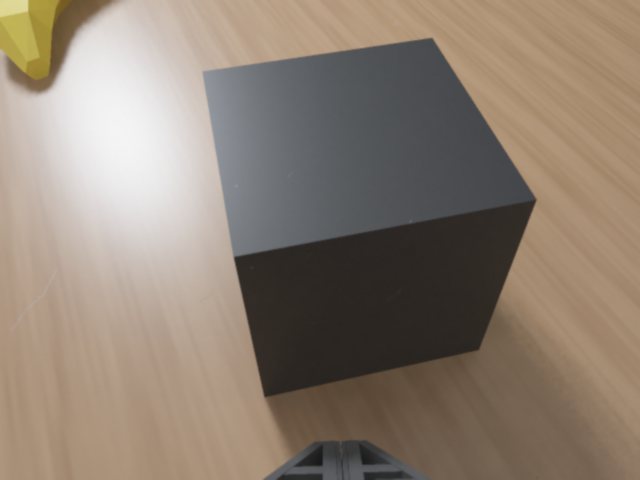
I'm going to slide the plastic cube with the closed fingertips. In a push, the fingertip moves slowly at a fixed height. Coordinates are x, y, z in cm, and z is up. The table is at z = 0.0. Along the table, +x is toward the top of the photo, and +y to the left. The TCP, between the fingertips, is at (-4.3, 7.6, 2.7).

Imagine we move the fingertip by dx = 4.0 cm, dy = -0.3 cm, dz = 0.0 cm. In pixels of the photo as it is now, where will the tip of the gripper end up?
(347, 288)

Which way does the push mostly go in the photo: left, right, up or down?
up

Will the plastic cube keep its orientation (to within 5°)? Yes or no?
Yes

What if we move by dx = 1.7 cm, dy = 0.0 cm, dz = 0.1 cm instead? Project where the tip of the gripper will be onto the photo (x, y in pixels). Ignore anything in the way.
(339, 375)

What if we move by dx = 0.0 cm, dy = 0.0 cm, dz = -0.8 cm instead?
(340, 474)

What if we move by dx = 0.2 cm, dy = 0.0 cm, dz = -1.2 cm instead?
(340, 468)

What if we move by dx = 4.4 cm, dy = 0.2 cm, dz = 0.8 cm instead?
(327, 254)

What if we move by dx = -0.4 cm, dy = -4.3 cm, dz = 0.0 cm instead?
(574, 479)

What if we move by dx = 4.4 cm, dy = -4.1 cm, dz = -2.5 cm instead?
(489, 326)
